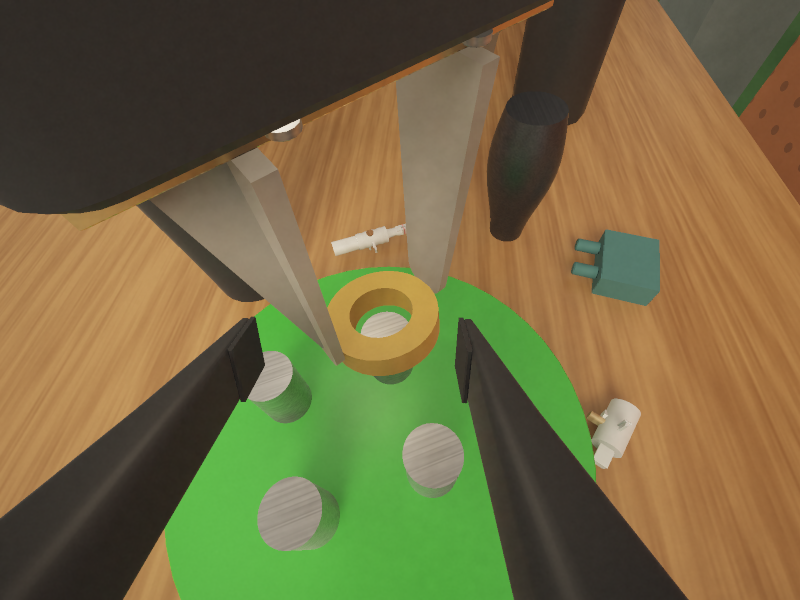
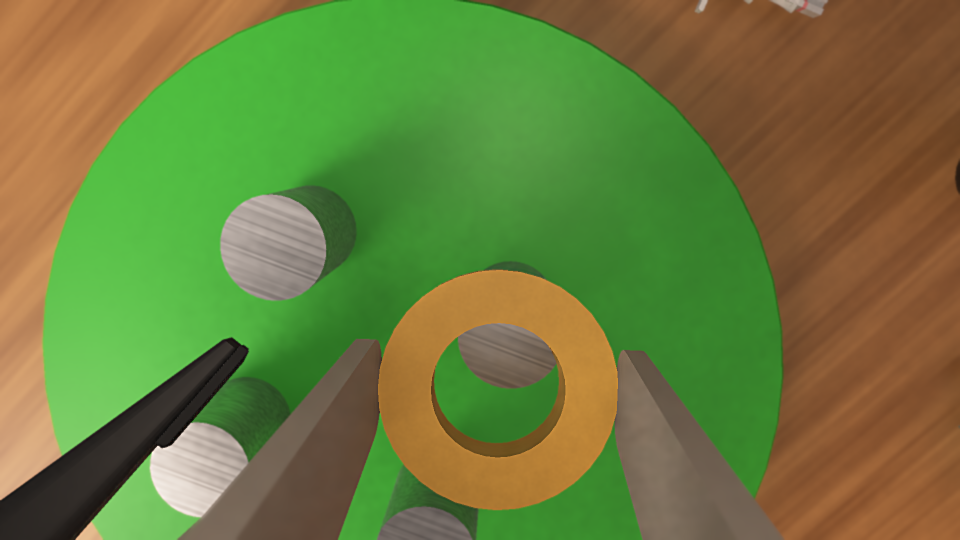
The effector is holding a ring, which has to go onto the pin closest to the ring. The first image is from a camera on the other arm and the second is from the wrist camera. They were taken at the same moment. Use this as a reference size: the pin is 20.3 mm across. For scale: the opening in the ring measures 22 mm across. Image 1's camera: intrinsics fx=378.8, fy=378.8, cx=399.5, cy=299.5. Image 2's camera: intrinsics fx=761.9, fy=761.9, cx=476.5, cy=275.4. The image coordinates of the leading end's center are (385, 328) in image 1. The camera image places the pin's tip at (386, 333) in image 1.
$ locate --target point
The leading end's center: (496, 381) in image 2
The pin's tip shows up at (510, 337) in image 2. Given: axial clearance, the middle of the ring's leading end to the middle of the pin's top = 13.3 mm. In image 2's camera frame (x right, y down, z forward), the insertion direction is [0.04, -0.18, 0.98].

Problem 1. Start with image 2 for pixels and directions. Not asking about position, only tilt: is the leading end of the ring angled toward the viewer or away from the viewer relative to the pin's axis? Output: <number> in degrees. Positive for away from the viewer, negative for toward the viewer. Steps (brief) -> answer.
If it were straight, the ring would be seen about 18° from end-on
It's seen about 9° from end-on
Its rear end leans 18 - 9 = 9° toward the viewer, so its leading end points away from the viewer
Answer: 9
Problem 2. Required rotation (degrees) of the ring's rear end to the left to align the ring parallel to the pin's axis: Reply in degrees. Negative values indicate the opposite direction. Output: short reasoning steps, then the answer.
Leading end at (496, 381)
10 mm back along its center line: (498, 390)
If it were straight, that would be at (495, 400)
The difference has a component of 2.5 px to the right
At about 6.16 px/mm, that's 2.5 / 6.16 = 0.4 mm
Its rear end leans asin(0.4 / 10) = 2° that way, so its leading end points to the left
Answer: 2
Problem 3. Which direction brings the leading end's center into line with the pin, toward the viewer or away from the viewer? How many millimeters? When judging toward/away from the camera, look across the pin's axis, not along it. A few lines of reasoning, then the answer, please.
Image 2: leading end at (496, 381), pin at (510, 337)
Image 1: leading end at (385, 328), pin at (386, 333)
Let g be the gap along the axis, d the offset away from image 2's camera, and s the offset to the right in image 2
s ≈ -2.5 mm
In image 2 it looks 7.5 mm out along the axis: 0.25 g + 0.97 d + 0.03 s = 7.5
In image 1 it looks 1.9 mm out along the axis: 0.47 g - 0.76 d + 0.44 s = 1.9
Solving: g = 13.4 mm, d = 4.4 mm
Answer: Toward, 4.4 mm
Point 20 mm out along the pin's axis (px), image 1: (381, 307)
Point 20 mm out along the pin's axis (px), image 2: (511, 368)
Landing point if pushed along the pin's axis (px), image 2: (497, 359)
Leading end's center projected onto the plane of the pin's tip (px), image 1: (388, 344)
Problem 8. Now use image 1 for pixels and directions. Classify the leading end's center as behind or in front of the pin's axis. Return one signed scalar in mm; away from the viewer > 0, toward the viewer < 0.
-5.0
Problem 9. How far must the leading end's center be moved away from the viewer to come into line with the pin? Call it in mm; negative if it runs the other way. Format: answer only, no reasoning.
5.0
